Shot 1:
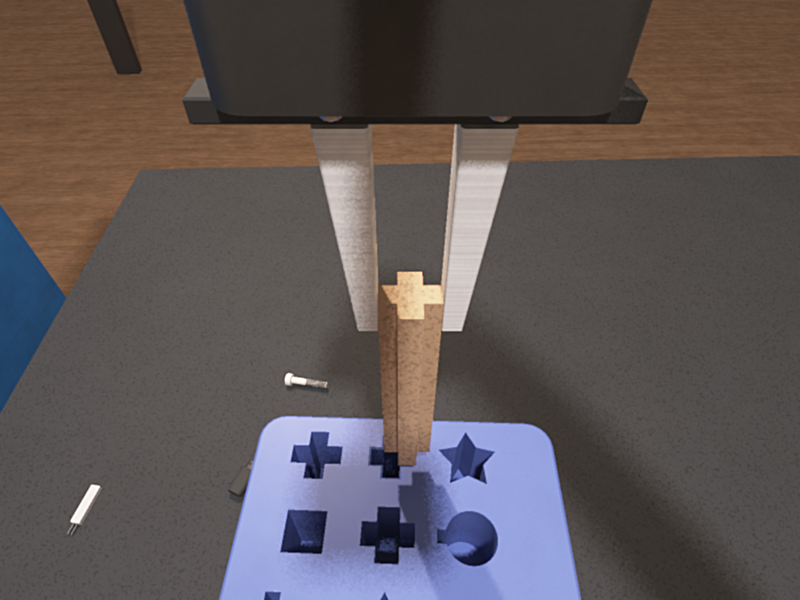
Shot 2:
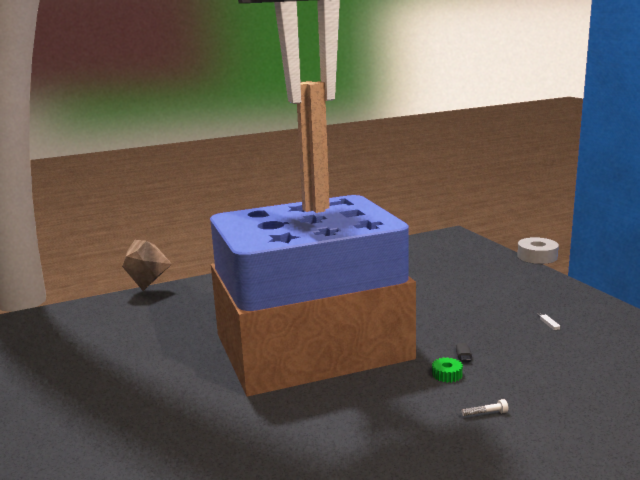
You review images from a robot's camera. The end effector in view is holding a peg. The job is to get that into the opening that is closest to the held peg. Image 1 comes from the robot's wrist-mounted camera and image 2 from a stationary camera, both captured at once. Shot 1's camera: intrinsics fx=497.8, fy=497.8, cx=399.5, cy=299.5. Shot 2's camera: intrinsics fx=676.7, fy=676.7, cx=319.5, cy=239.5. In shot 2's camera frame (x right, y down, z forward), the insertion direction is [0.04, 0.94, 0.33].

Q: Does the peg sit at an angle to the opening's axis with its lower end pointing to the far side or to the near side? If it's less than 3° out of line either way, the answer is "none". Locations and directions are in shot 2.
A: none
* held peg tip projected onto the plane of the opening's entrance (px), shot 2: [317, 231]
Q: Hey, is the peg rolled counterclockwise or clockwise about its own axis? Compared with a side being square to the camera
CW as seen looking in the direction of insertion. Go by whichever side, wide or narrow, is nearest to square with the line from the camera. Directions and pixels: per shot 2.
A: counterclockwise
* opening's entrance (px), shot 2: [326, 231]
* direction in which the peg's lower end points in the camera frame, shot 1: [0.00, 0.68, 0.73]
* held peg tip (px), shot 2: [316, 209]
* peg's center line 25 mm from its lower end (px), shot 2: [314, 177]
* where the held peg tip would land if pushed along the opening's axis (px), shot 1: [406, 462]
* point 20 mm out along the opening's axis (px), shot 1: [391, 436]
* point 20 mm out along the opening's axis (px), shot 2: [325, 206]
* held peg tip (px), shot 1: [407, 443]
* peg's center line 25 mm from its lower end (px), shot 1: [407, 414]
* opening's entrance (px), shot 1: [391, 456]
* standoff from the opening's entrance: 19 mm
